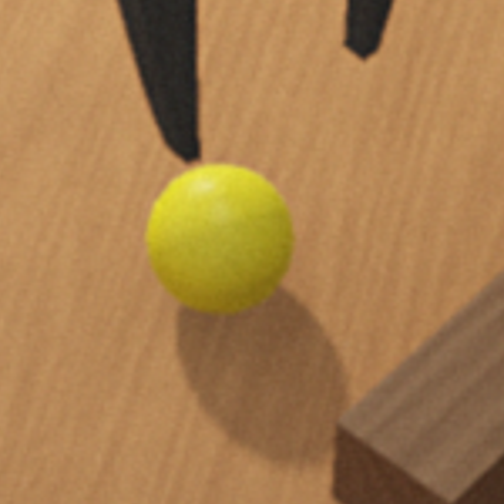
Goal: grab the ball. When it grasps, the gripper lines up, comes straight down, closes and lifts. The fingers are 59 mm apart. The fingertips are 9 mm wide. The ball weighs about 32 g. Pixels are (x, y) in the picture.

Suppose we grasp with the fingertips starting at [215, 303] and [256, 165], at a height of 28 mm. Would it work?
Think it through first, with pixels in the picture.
Way in: clear.
The fingers overlap it by 18 mm from their tips.
Width at the pads: 44 mm
Once gripped, the pads press on it about 10° from head-on.
Weight: about 32 g
Center of mass: [220, 240], 5 mm horizontally from the middle of where it's gripped
The pads can hold that.
Answer: Yes.
